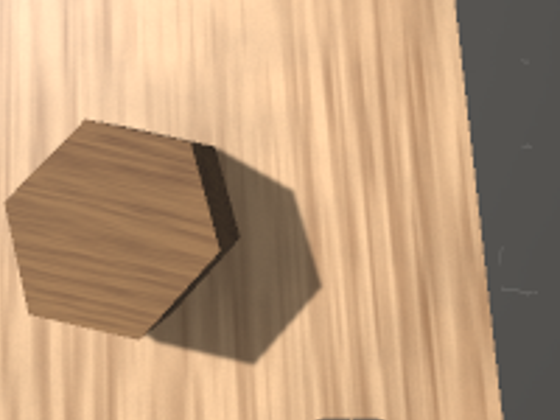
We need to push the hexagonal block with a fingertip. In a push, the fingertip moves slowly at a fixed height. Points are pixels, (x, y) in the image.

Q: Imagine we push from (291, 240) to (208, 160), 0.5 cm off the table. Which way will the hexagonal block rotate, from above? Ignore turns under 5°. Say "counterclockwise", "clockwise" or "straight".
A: counterclockwise
